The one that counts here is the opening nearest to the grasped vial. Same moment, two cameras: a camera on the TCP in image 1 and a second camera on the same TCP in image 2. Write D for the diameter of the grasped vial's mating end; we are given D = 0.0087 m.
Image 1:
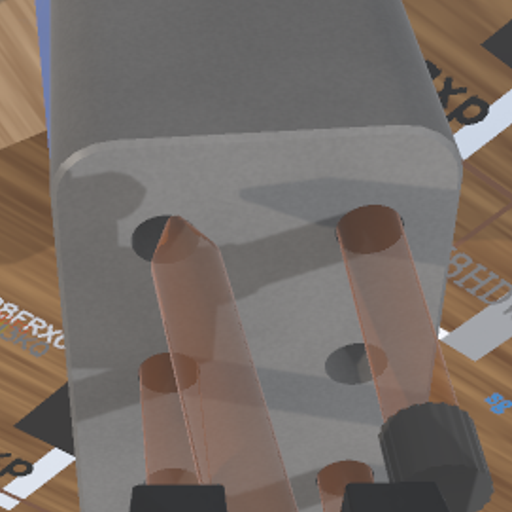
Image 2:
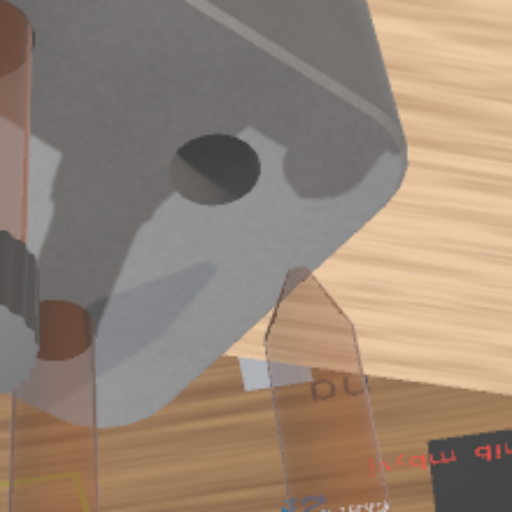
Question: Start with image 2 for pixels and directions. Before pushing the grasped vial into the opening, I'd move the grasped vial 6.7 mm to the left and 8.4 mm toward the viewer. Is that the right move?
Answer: No. Tilt the grasped vial's rear end 8 deg toward the viewer, pivoting on its tip. Then make that move, and push it straight in.
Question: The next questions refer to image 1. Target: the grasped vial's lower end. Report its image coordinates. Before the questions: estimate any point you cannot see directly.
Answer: (175, 222)
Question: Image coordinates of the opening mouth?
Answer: (165, 240)
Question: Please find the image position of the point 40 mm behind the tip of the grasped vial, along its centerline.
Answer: (242, 478)
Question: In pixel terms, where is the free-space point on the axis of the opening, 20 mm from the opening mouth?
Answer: (177, 358)
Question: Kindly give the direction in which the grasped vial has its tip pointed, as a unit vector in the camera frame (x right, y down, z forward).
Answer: [-0.09, -0.48, 0.87]
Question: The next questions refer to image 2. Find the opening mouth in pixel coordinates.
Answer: (214, 170)
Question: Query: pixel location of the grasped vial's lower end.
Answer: (298, 273)
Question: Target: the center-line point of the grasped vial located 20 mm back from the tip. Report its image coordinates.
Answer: (328, 447)
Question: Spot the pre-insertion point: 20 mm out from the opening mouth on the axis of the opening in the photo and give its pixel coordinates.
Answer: (231, 312)
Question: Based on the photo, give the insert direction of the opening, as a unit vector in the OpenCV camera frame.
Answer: [-0.01, -0.59, 0.81]
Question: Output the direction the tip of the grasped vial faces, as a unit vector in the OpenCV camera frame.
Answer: [-0.04, -0.69, 0.73]
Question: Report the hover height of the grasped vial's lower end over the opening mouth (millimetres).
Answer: 7.4 mm
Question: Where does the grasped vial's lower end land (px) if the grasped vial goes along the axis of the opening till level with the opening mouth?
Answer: (289, 223)
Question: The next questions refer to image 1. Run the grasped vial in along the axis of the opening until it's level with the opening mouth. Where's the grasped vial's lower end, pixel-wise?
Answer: (171, 181)
